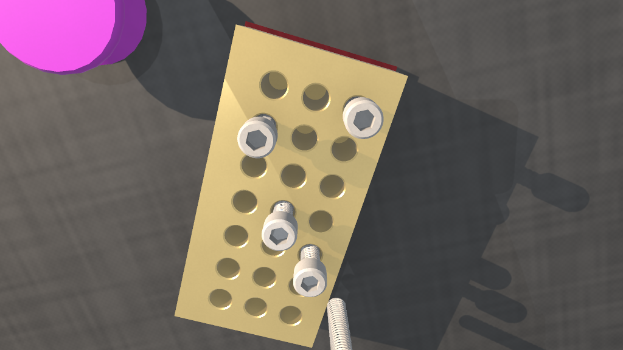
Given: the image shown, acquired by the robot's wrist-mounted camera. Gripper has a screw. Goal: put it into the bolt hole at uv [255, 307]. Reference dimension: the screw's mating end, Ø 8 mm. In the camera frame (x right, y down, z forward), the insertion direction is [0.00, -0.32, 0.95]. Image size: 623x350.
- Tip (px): (336, 305)
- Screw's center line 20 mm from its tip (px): (340, 337)
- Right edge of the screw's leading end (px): (345, 305)
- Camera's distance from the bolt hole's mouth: 18.3 cm
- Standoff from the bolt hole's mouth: 2.0 mm
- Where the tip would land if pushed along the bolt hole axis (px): (335, 302)
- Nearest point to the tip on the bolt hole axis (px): (255, 310)
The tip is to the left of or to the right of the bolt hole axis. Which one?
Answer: Right
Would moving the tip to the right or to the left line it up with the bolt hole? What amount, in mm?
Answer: Left, 34.2 mm
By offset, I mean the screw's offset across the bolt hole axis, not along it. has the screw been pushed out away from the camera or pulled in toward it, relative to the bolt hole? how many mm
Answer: pulled in toward the camera, 4.9 mm
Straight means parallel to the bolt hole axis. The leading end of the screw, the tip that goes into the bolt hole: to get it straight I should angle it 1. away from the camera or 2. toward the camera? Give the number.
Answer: 2
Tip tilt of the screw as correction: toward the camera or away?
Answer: As correction, the tip should be tilted 1.9° toward the camera.
